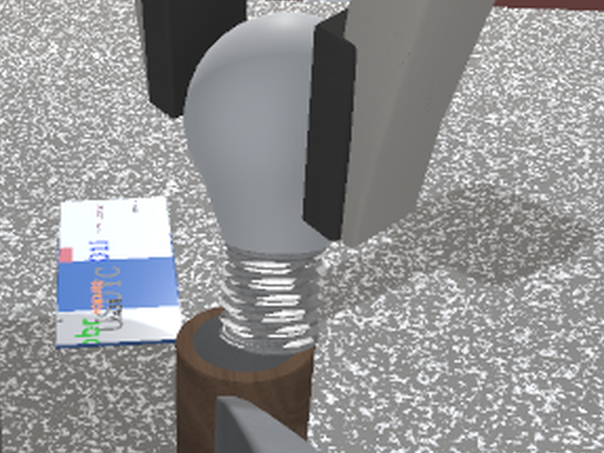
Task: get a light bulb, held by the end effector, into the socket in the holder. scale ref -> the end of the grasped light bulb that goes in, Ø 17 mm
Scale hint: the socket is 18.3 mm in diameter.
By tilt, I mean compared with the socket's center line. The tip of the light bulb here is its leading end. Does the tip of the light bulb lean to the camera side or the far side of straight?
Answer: It leans to the camera side, by 14°.

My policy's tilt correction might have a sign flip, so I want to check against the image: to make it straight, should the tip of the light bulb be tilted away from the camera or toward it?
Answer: The tip should be tilted away from the camera.
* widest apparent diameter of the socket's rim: 104 px
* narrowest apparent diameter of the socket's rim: 60 px
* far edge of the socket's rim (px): [246, 311]

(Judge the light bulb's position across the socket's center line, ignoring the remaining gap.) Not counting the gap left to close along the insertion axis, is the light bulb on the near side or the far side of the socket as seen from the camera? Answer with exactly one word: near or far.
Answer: near

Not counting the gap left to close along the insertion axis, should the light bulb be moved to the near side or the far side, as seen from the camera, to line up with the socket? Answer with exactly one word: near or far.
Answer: far
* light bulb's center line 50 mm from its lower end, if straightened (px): [284, 41]

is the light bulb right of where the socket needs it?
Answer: yes

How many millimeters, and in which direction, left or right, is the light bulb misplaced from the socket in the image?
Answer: 4.0 mm, right
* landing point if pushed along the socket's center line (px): [267, 362]
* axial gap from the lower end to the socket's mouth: 5.0 mm
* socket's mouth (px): [244, 340]
